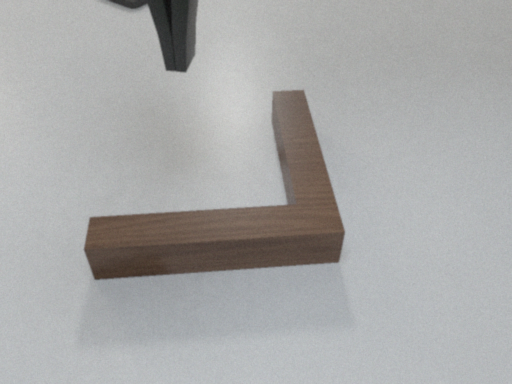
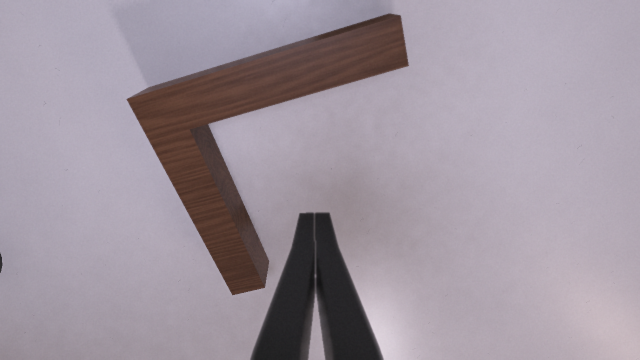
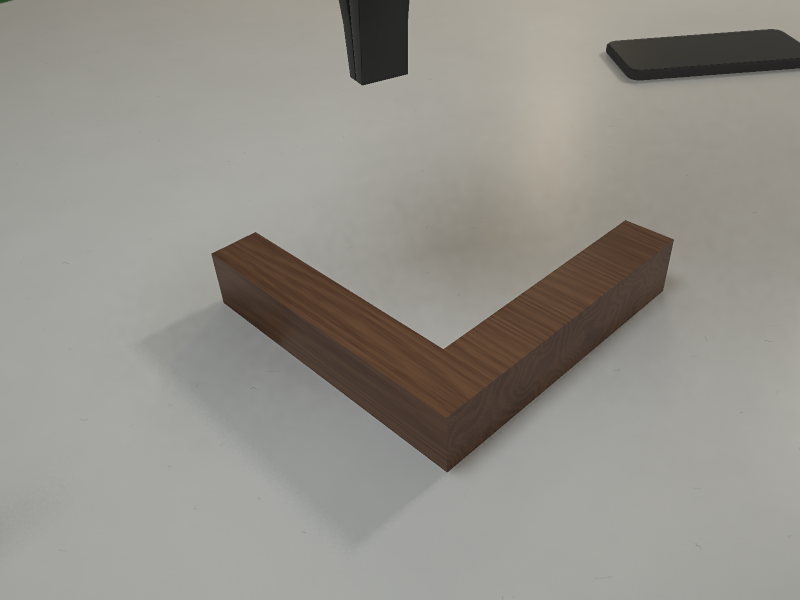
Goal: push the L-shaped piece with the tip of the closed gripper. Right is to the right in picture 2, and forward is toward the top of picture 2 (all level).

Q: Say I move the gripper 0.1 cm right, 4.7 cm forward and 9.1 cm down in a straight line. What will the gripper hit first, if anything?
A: The L-shaped piece
